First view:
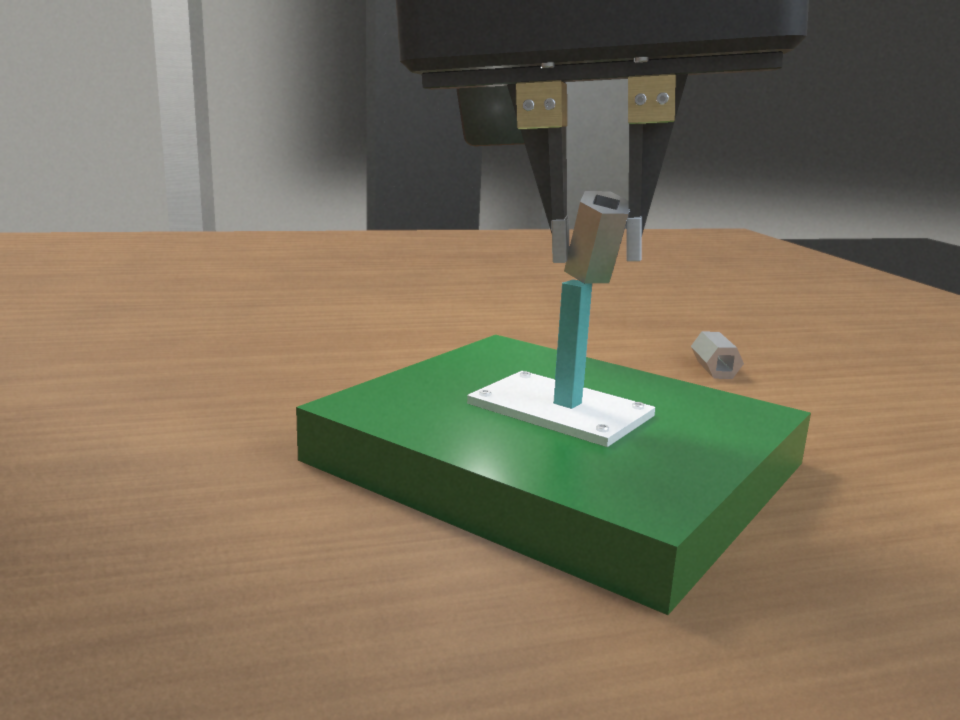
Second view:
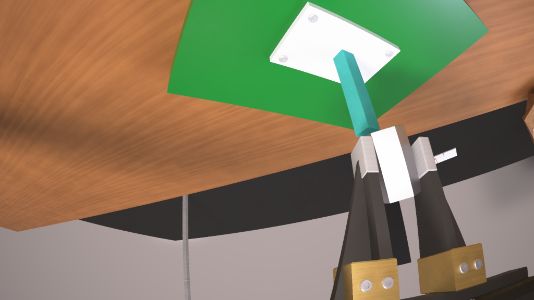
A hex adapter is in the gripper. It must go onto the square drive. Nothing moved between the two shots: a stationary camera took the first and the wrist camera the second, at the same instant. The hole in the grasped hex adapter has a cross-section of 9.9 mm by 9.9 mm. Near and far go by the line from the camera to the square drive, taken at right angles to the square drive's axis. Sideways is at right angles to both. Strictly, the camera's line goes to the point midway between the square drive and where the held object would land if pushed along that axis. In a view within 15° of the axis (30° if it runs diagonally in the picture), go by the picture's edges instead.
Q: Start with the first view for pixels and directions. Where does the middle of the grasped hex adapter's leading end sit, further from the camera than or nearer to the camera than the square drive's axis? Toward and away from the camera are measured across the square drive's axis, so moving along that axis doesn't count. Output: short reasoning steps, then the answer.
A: The first view: leading end at (588, 271), square drive at (577, 283)
The second view: leading end at (382, 132), square drive at (368, 133)
Let g be the gap along the axis, d the offset away from the first view's camera, and s the offset to the right in the first view
s ≈ 4.3 mm
In the first view it looks 5.0 mm out along the axis: 0.97 g + 0.22 d = 5.0
In the second view it looks 1.2 mm out along the axis: 0.9 g - 0.4 d + 0.17 s = 1.2
Solving: g = 3.6 mm, d = 6.9 mm
Final answer: Further
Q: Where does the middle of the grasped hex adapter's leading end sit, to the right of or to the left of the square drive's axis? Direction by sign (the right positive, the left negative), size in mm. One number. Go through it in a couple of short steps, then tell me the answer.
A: Leading end at (588, 271), square drive at (577, 283)
Gap along the axis ≈ 3.6 mm
Pushed straight on, it lands at (587, 280)
Its miss has a component of 10.4 px to the right
Scale that way ≈ 2.44 px/mm
Offset = 10.4 / 2.44 = 4.3 mm
Final answer: 4.3
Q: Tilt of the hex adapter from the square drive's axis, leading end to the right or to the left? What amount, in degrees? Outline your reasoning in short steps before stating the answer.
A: Leading end at (588, 271)
30 mm back along its center line: (605, 206)
If it were straight, that would be at (594, 198)
The difference has a component of 10.9 px to the right
At about 2.53 px/mm, that's 10.9 / 2.53 = 4.3 mm
Its rear end leans asin(4.3 / 30) = 8° that way, so its leading end points to the left
Final answer: 8° left
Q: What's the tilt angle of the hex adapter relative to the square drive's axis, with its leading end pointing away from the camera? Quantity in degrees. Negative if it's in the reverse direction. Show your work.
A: If it were straight, the hex adapter would be seen about 78° from end-on
It's seen about 62° from end-on
Its rear end leans 78 - 62 = 16° nearer to the camera, so its leading end points further from the camera
Final answer: 16
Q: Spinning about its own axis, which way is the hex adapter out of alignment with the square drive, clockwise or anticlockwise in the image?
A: It's out anticlockwise.
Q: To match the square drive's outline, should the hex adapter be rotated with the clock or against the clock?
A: with
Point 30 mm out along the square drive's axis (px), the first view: (583, 209)
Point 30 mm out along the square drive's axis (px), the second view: (383, 191)
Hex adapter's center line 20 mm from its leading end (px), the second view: (394, 173)
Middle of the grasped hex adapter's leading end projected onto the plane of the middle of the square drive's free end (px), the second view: (380, 125)
